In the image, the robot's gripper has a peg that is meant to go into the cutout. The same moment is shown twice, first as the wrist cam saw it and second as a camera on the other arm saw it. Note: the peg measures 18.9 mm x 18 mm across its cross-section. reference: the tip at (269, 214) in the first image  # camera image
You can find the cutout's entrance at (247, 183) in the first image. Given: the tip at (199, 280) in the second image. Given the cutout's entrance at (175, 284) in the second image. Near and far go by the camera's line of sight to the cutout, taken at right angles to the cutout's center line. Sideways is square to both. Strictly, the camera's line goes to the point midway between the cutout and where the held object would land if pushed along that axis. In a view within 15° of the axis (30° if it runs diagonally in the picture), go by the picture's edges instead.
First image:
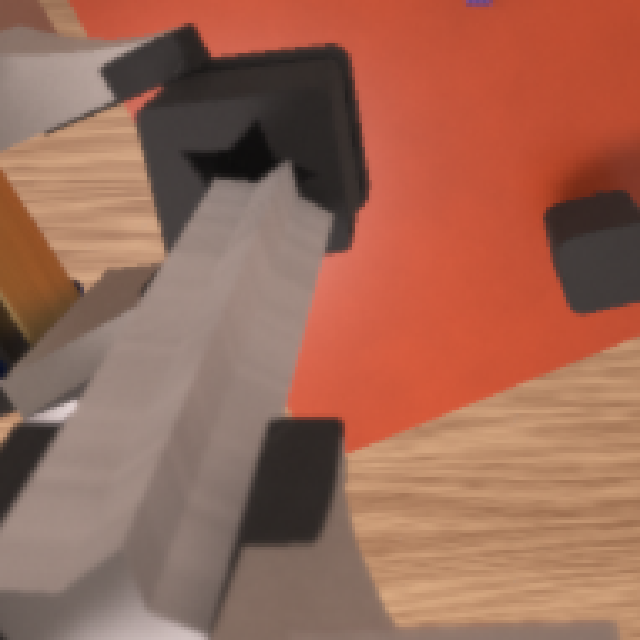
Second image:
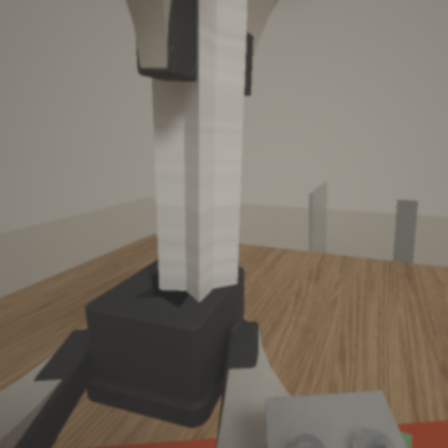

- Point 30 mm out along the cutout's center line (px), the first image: (194, 283)
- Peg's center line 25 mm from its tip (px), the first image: (230, 307)
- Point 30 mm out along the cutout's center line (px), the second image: (170, 168)
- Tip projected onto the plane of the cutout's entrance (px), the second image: (199, 282)
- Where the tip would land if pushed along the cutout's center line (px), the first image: (270, 212)

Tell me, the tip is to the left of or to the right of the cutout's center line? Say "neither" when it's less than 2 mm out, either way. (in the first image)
Right

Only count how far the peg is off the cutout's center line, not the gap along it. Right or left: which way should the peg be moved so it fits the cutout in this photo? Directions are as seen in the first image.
left

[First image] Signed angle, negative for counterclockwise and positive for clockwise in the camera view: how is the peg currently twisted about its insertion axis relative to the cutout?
9°

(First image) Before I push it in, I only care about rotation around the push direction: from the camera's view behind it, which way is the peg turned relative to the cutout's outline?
Clockwise

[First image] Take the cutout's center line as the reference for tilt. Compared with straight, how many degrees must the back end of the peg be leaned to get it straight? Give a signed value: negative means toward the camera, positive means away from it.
-3°

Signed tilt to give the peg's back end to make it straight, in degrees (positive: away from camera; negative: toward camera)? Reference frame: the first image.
-3°

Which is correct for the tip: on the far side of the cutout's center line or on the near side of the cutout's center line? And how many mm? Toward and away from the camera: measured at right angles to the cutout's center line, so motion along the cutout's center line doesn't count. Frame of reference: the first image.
Far side, 3.1 mm
